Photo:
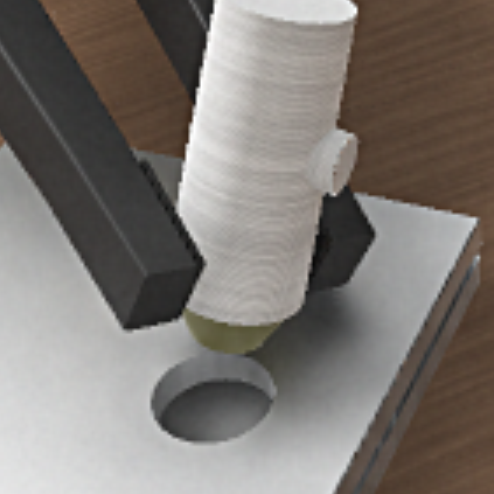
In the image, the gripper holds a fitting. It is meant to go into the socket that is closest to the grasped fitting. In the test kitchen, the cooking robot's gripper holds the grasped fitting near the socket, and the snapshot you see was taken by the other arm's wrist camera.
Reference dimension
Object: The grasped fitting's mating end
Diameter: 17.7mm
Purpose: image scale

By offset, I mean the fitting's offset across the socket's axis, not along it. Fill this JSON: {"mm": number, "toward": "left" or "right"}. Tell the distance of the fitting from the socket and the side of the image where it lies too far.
{"mm": 4, "toward": "right"}
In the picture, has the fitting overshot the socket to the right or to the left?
It has overshot to the right.
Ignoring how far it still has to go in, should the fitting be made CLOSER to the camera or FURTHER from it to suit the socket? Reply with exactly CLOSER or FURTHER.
CLOSER
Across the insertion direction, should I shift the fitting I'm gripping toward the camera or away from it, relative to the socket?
I should shift it toward the camera.
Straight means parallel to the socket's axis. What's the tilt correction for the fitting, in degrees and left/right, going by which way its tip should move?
17° right
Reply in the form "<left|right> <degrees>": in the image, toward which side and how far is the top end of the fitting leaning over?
right 17
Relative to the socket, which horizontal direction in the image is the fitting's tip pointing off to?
Left
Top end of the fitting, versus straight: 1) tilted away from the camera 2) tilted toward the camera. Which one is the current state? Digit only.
1
